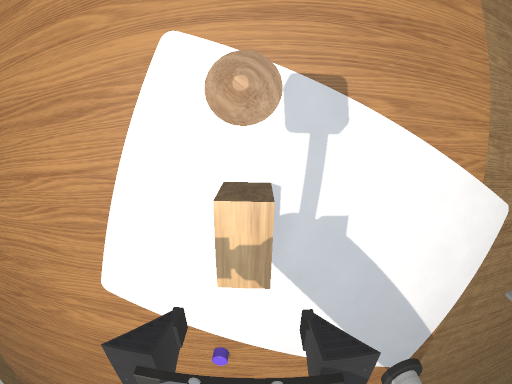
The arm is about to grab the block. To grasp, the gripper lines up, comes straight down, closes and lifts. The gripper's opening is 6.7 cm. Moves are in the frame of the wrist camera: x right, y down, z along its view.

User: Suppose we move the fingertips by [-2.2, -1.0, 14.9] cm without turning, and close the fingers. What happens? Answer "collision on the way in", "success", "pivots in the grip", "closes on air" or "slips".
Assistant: collision on the way in

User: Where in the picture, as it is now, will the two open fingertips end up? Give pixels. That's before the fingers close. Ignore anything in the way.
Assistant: [200, 248] and [259, 249]

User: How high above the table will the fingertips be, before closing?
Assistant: 2.3 cm
